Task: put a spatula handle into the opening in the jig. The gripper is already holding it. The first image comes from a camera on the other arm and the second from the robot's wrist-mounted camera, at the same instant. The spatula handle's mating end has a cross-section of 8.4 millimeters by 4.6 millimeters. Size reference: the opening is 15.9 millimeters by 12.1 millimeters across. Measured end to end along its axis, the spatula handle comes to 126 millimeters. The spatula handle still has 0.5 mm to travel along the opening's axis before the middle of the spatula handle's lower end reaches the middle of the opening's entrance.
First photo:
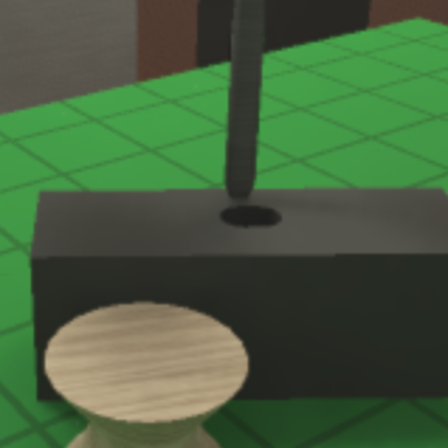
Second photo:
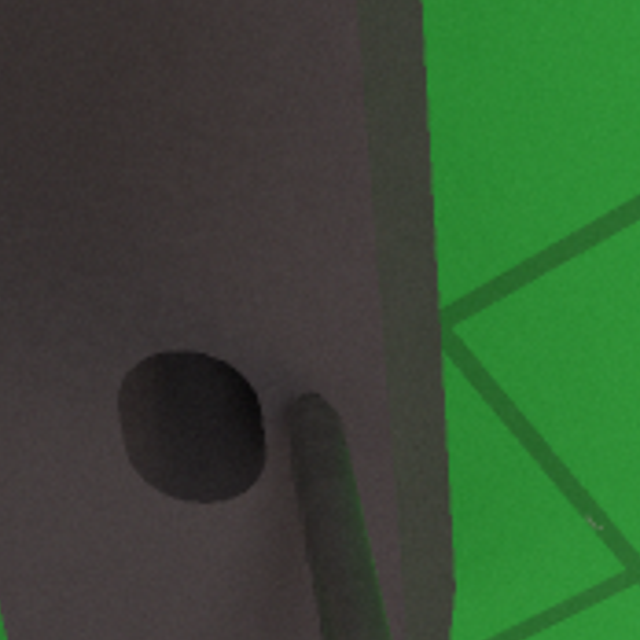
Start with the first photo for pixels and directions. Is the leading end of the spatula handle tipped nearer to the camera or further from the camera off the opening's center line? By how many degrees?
14.9 deg nearer

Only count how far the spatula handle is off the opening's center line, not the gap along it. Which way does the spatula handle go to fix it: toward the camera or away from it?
Toward the camera, 9.8 mm.

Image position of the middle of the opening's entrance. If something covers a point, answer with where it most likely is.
(250, 216)

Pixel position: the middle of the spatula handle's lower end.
(238, 197)

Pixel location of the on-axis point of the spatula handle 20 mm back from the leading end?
(243, 122)

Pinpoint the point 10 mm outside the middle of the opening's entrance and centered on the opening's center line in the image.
(252, 181)

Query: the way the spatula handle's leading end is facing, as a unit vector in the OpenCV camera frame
[-0.03, 0.98, 0.21]

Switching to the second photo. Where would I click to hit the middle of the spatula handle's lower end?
(310, 416)

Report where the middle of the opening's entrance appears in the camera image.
(192, 429)

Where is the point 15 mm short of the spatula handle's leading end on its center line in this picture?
(333, 530)

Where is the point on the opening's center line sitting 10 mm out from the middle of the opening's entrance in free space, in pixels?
(168, 501)

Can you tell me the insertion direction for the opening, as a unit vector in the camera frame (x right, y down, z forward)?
[0.00, -0.56, 0.83]

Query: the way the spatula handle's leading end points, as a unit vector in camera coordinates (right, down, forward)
[-0.25, -0.57, 0.78]

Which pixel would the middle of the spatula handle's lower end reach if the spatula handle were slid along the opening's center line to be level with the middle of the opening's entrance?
(311, 413)

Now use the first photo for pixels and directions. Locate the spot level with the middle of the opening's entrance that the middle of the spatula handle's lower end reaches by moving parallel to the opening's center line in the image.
(238, 199)

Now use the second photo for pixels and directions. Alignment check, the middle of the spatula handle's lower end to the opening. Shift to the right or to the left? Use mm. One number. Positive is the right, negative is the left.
-9.1
